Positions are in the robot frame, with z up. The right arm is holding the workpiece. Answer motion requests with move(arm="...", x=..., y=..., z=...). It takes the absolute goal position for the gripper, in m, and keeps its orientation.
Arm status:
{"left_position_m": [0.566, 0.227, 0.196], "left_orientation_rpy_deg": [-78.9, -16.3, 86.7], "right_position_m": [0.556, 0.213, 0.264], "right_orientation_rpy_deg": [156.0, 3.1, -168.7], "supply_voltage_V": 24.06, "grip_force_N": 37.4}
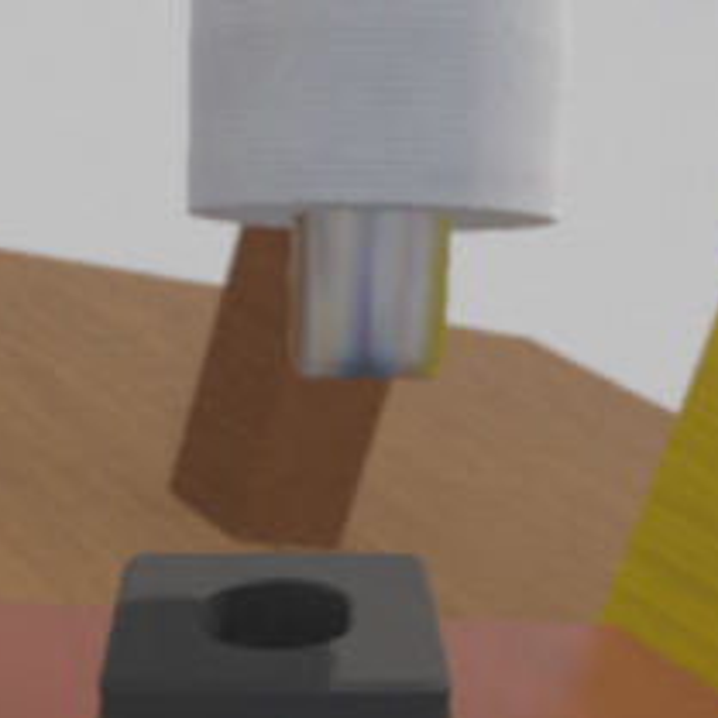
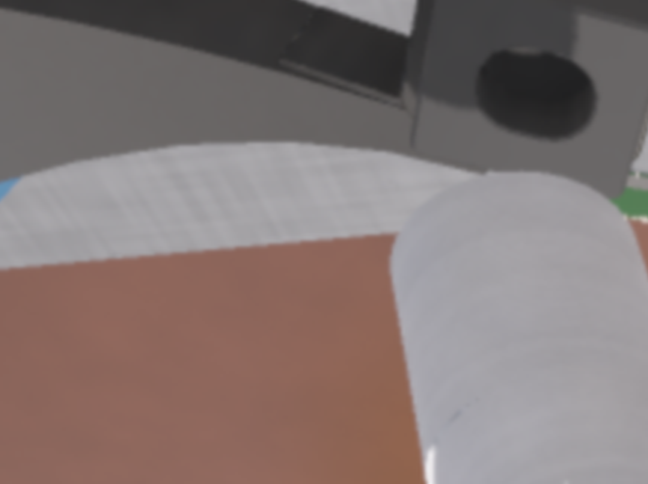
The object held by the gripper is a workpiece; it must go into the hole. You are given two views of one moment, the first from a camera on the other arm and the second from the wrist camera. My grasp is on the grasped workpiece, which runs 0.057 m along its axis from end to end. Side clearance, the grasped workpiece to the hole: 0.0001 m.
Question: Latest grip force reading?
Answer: 37.4 N
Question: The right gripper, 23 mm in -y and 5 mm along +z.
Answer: move(arm="right", x=0.556, y=0.190, z=0.269)
